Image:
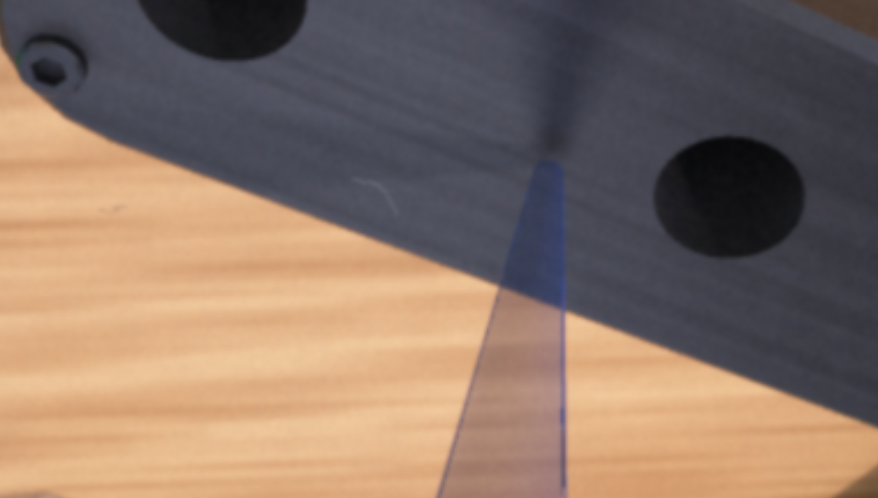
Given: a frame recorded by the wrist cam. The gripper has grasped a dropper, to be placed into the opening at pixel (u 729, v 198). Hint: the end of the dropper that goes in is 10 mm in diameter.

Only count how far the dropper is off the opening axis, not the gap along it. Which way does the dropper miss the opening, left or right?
left

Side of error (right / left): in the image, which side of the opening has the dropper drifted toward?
Left

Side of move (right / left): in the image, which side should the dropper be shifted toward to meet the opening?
Right

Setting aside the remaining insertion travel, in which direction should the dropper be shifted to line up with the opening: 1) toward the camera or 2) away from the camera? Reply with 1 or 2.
2

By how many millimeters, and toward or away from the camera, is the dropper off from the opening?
2.7 mm toward the camera.

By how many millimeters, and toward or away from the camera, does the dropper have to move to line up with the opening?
2.7 mm away from the camera.

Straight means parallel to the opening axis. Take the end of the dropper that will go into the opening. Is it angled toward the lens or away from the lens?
Toward the lens
